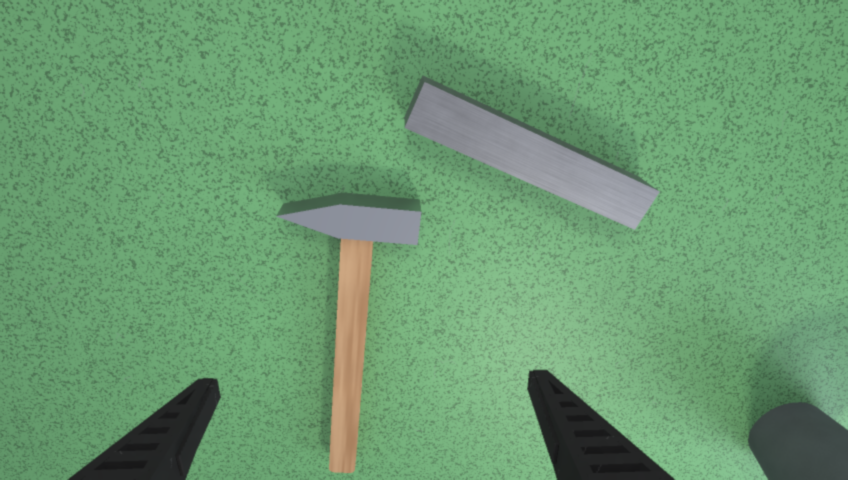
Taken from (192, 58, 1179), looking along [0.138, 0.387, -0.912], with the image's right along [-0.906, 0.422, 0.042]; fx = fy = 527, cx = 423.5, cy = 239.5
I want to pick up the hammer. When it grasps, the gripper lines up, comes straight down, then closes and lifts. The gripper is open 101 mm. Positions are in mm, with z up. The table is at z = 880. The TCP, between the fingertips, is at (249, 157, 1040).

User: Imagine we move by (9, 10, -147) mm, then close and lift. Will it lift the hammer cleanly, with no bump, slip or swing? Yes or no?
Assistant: Yes

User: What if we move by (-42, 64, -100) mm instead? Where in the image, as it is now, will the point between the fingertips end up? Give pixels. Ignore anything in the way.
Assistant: (507, 318)

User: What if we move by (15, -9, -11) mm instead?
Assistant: (324, 358)
